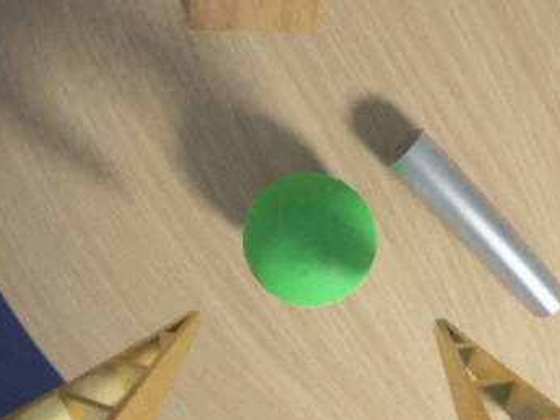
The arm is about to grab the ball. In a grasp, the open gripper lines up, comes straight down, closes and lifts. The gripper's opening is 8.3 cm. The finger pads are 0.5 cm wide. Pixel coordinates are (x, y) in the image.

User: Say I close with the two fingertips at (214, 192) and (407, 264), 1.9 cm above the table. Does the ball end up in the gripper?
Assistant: Yes.
